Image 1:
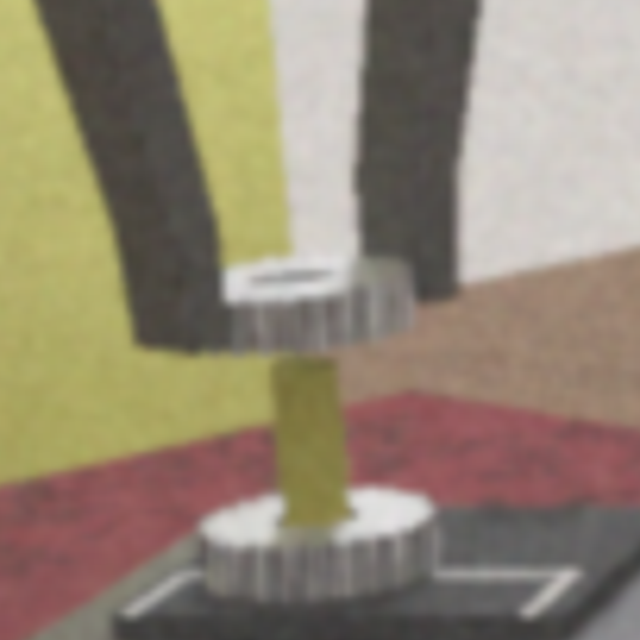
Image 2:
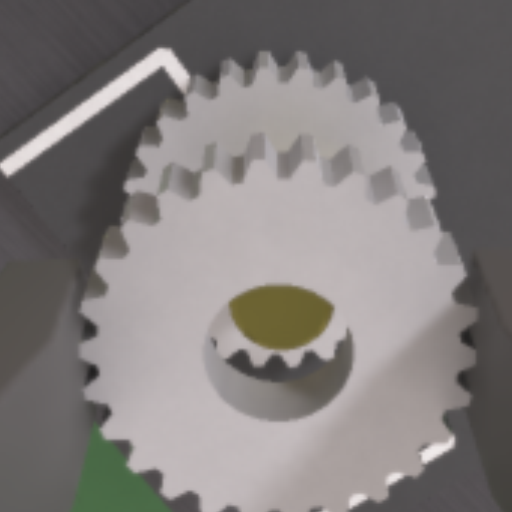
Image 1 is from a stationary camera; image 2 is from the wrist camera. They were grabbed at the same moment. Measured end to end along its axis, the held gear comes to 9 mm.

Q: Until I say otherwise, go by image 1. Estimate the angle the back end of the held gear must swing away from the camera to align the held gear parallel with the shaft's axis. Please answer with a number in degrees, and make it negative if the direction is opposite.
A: 0
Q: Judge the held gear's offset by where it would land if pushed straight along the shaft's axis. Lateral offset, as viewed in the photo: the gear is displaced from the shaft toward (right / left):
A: Left
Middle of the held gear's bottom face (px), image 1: [295, 332]
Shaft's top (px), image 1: [302, 360]
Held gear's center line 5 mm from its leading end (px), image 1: [292, 301]
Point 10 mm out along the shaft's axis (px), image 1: [297, 297]
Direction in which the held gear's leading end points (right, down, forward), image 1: [0.10, 0.97, 0.22]
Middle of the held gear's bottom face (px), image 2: [277, 317]
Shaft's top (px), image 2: [282, 305]
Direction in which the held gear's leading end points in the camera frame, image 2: [-0.01, -0.42, 0.91]
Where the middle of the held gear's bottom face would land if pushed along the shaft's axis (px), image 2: [277, 301]
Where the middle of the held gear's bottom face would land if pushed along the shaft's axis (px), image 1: [298, 360]
